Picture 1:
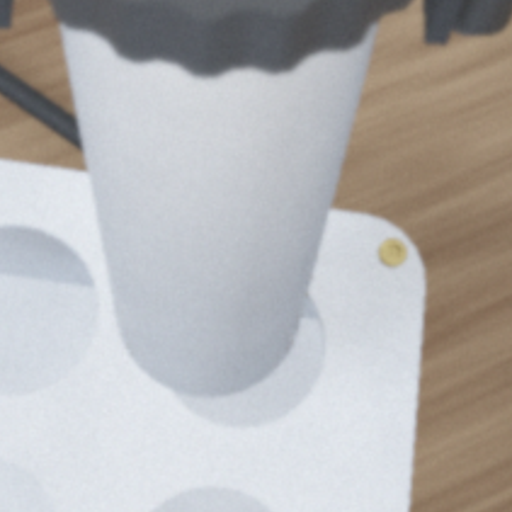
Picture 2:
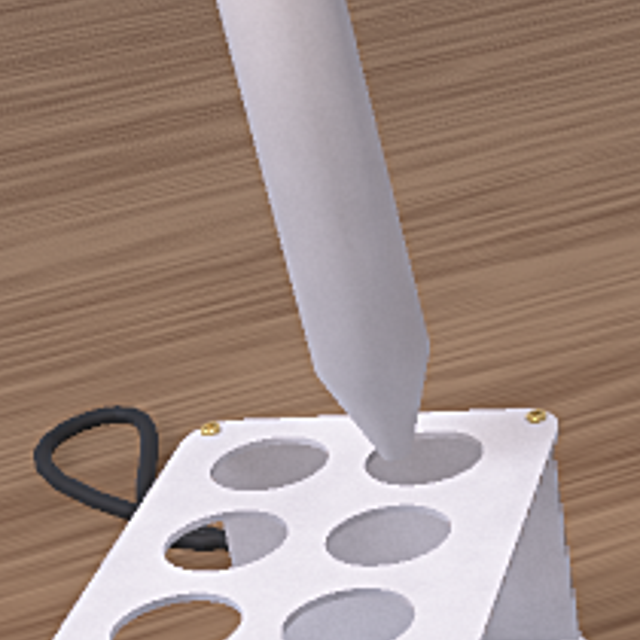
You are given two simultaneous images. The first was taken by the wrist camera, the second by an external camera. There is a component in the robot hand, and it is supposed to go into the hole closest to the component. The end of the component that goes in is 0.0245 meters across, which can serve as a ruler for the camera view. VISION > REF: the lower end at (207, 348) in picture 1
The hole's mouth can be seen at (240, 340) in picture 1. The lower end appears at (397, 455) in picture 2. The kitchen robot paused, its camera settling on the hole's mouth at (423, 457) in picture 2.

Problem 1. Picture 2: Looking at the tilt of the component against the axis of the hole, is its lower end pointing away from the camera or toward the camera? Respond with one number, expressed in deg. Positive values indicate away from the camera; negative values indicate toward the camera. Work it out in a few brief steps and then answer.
Lower end at (397, 455)
50 mm back along its center line: (340, 230)
If it were straight, that would be at (358, 235)
The difference has a component of 8.9 px away from the camera
At about 1.74 px/mm, that's 8.9 / 1.74 = 5.1 mm
Its back end leans asin(5.1 / 50) = 6° that way, so its lower end points toward the camera
So: -6

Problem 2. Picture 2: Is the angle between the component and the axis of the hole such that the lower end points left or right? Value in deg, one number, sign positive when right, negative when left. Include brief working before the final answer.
Lower end at (397, 455)
50 mm back along its center line: (340, 230)
If it were straight, that would be at (358, 235)
The difference has a component of 17.8 px left
At about 4.96 px/mm, that's 17.8 / 4.96 = 3.6 mm
Its back end leans asin(3.6 / 50) = 4° that way, so its lower end points right
So: 4

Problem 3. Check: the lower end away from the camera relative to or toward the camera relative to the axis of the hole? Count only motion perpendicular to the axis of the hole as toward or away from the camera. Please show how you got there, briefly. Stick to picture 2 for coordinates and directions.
Picture 2: lower end at (397, 455), hole at (423, 457)
Picture 1: lower end at (207, 348), hole at (240, 340)
Let g be the gap along the axis, d the offset away from picture 2's camera, and s the offset to the right in picture 2
s ≈ -5.4 mm
In picture 2 it looks 1.4 mm out along the axis: 0.9 g + 0.43 d = 1.4
In picture 1 it looks -3.4 mm across the axis (right is positive): -0.69 d + 0.72 s = -3.4
Solving: g = 1.9 mm, d = -0.7 mm
So: toward

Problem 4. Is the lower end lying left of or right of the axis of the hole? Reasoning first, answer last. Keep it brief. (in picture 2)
Lower end at (397, 455), hole at (423, 457)
Gap along the axis ≈ 1.9 mm
Pushed straight in, it lands at (399, 463)
Its miss has a component of 25.5 px left
Scale that way ≈ 4.74 px/mm
Offset = 25.5 / 4.74 = 5.4 mm
So: left
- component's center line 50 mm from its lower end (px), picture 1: (211, 233)
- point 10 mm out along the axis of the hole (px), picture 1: (249, 328)
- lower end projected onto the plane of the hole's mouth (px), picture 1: (205, 350)
